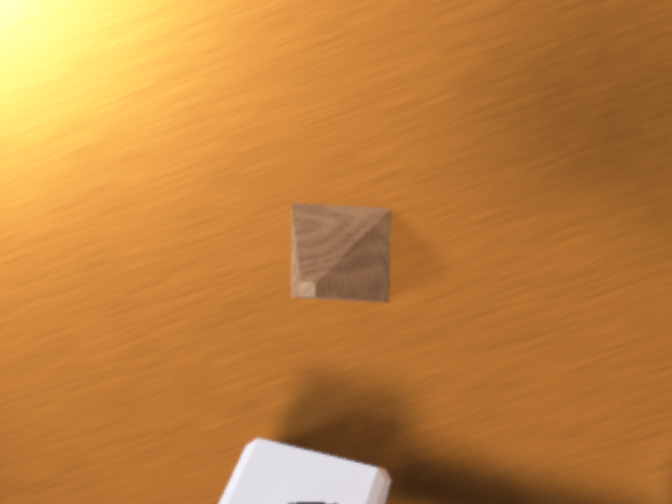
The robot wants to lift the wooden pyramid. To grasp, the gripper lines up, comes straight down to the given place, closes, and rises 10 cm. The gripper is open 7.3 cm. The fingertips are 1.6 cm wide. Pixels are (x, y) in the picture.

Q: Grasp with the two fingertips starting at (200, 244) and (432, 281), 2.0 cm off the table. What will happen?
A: It's held firmly, and lifts cleanly.
